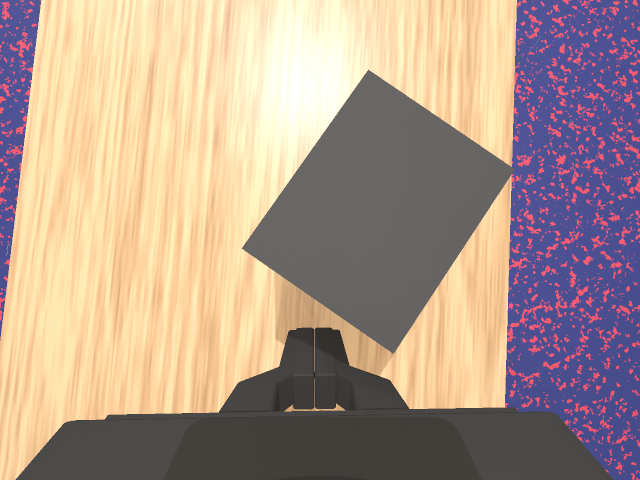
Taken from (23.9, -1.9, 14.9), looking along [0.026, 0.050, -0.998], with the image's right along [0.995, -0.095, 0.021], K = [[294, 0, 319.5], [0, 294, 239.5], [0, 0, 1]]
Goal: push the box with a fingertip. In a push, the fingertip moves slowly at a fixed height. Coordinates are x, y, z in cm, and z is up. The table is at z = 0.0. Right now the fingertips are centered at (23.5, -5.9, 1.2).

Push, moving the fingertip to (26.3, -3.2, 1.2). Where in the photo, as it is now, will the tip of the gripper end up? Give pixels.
(369, 276)

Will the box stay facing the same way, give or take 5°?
No

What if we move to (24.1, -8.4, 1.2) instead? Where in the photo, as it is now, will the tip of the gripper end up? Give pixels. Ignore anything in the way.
(333, 395)
